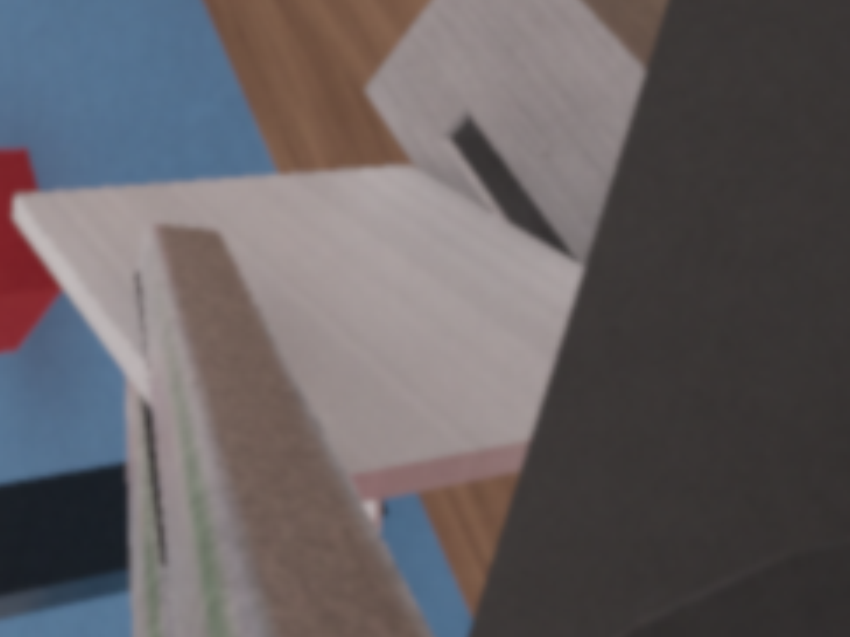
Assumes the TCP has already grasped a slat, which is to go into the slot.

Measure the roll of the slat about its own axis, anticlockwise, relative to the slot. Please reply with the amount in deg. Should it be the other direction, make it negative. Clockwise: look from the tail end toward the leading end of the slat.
28.3
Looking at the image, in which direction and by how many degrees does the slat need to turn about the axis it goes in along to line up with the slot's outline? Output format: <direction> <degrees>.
clockwise 28.3
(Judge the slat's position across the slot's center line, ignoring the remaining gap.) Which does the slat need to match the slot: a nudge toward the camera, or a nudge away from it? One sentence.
It needs a nudge toward the camera.
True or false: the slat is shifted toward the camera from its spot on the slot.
False
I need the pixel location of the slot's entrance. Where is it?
(580, 301)
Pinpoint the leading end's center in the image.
(559, 266)
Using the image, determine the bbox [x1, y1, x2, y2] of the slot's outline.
[445, 115, 770, 546]
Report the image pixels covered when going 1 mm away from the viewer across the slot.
7.2
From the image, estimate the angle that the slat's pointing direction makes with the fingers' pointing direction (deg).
67.2
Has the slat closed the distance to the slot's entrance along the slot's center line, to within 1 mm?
yes
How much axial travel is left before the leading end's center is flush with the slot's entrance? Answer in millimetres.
0.1 mm
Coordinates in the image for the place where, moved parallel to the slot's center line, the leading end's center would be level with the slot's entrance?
(560, 266)
